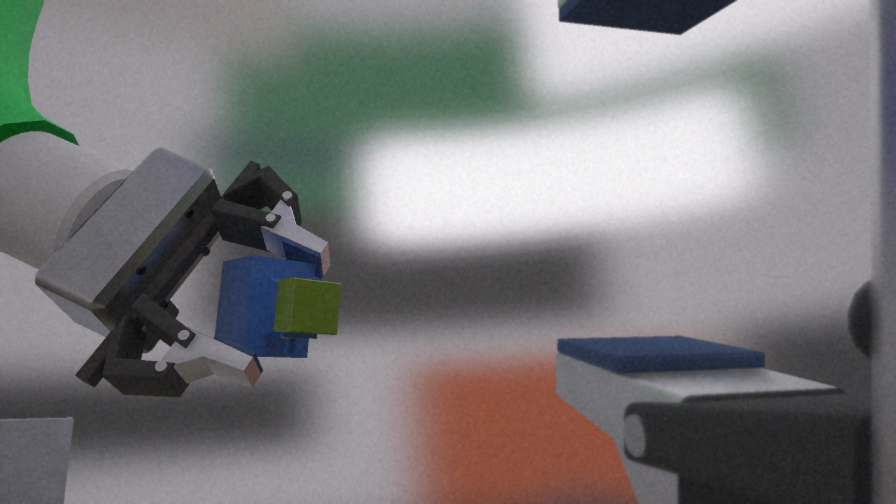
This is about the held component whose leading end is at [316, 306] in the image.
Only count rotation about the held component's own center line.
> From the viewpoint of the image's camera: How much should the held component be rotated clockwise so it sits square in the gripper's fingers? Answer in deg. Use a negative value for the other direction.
+30.9
